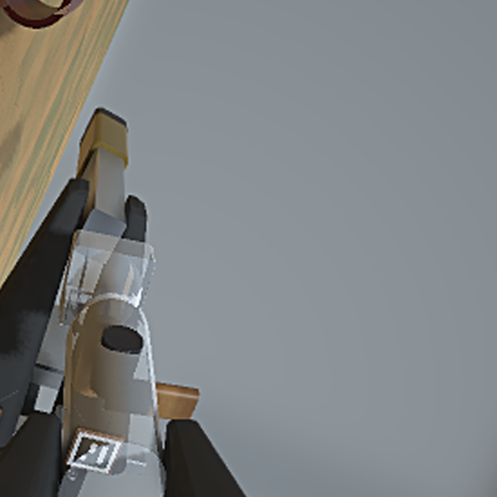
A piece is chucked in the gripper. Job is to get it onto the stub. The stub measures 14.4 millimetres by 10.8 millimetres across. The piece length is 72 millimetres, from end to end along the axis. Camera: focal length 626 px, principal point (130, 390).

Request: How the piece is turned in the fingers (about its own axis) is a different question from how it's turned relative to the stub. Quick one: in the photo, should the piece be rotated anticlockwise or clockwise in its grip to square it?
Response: It should be rotated anticlockwise in its grip.
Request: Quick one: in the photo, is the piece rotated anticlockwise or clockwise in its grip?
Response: It's rotated clockwise in its grip.
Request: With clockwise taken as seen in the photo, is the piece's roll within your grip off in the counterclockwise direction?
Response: No
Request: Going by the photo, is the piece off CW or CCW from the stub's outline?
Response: It's off 14° CCW.
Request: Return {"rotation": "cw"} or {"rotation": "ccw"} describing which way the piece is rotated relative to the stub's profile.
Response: {"rotation": "ccw"}
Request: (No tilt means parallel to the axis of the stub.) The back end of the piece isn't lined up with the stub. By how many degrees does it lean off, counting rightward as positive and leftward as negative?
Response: +2°
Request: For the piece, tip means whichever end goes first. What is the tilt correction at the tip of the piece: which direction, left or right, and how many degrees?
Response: Right, 2°
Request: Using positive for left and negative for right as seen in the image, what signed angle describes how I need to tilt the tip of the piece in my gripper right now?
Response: -2°
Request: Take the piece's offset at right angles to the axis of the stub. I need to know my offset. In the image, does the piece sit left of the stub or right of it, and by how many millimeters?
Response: Right of it, 1.7 mm
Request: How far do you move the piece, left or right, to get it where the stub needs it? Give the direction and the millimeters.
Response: 1.7 mm left
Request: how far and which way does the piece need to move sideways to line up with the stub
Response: 1.7 mm left
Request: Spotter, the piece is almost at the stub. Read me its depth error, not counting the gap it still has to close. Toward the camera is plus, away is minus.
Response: -1.5 mm
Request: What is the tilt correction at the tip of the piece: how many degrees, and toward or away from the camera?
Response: 4° away from the camera
